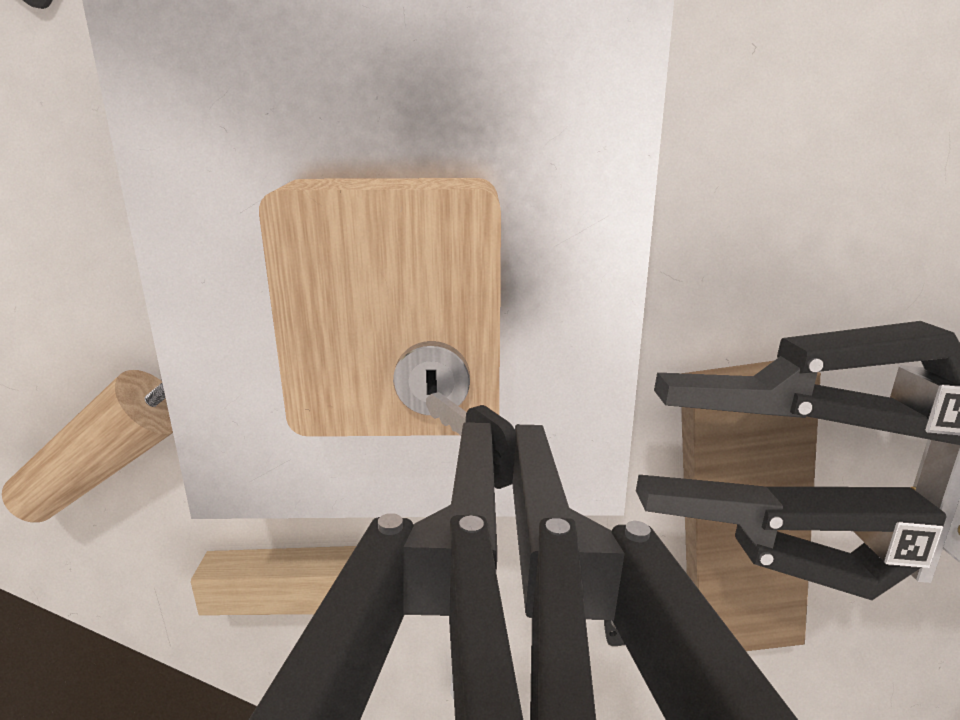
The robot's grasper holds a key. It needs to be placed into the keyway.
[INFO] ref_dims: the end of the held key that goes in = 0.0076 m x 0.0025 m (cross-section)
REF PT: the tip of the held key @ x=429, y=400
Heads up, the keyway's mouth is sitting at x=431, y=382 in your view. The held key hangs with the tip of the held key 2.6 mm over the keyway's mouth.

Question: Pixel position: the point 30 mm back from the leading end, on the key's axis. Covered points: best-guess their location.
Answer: x=488, y=445
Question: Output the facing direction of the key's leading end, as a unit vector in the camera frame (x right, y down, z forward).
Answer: [-0.57, -0.34, 0.75]
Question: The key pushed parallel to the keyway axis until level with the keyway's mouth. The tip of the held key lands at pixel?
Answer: x=430, y=396
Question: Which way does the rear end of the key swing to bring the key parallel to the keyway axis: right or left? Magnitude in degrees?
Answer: Left, 34°
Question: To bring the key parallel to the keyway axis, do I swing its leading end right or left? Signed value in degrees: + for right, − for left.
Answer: 34
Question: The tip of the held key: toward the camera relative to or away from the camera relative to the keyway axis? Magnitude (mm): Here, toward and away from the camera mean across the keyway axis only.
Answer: Away, 4.8 mm
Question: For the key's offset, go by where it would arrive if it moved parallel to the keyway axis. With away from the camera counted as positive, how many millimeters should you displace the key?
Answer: -4.8 mm
